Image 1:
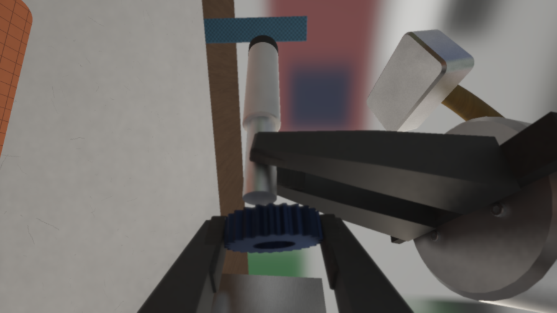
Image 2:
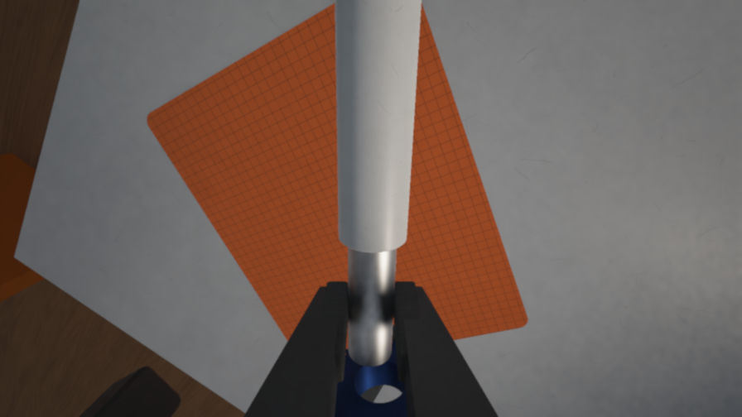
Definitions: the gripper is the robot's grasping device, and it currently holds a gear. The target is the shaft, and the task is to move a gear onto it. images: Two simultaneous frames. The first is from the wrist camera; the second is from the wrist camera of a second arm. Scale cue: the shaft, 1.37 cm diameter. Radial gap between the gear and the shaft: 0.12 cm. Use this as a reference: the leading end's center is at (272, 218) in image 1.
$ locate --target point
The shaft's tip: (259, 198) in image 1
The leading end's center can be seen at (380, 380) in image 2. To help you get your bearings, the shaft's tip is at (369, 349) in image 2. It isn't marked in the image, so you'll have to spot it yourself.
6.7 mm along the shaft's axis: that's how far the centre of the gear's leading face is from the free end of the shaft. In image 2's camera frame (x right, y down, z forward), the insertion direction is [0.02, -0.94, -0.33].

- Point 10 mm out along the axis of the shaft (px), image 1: (259, 223)
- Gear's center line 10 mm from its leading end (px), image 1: (274, 244)
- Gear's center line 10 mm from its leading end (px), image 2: (382, 405)
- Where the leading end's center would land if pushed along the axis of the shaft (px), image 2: (381, 363)
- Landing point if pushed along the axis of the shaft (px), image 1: (272, 202)
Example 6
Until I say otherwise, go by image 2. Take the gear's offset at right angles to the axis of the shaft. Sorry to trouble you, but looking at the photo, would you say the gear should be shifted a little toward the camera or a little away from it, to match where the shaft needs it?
away
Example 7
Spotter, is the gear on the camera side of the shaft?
Yes
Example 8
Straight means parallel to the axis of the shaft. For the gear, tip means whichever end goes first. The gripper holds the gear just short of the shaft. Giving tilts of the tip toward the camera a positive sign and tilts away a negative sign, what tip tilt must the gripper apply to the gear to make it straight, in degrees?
+3°
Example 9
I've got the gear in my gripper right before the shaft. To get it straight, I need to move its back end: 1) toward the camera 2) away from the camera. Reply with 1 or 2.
2
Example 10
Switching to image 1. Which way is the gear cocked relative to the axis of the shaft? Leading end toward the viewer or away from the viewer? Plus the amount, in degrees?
Toward, 5°
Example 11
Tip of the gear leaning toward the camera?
Yes
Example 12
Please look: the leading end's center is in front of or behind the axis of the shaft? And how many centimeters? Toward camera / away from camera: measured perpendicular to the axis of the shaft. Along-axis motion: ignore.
Behind, 0.38 cm
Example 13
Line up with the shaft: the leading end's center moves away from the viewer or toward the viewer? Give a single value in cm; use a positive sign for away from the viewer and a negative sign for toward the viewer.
-0.38
